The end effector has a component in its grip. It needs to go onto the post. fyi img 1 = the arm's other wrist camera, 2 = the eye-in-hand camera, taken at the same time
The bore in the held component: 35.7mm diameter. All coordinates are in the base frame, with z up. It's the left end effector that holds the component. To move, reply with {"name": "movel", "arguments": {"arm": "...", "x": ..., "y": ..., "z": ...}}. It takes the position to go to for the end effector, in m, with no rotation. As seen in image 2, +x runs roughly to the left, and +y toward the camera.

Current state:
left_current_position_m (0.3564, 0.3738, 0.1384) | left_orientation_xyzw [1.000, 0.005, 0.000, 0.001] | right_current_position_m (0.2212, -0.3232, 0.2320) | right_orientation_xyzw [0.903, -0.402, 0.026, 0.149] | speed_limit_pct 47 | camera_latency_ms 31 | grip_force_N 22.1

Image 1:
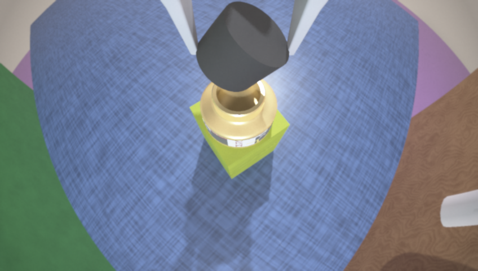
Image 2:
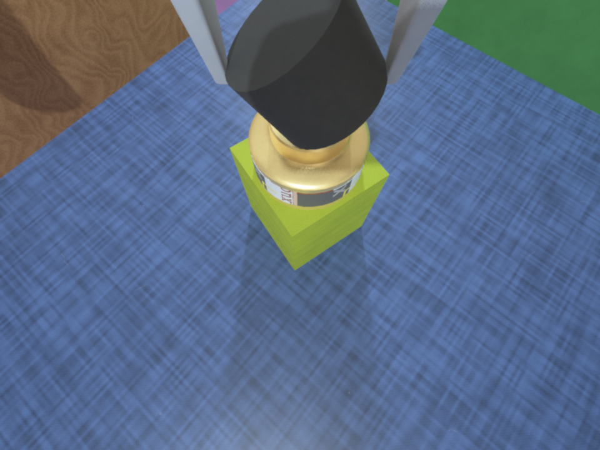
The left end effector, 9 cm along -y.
{"name": "movel", "arguments": {"arm": "left", "x": 0.3564, "y": 0.2838, "z": 0.1384}}
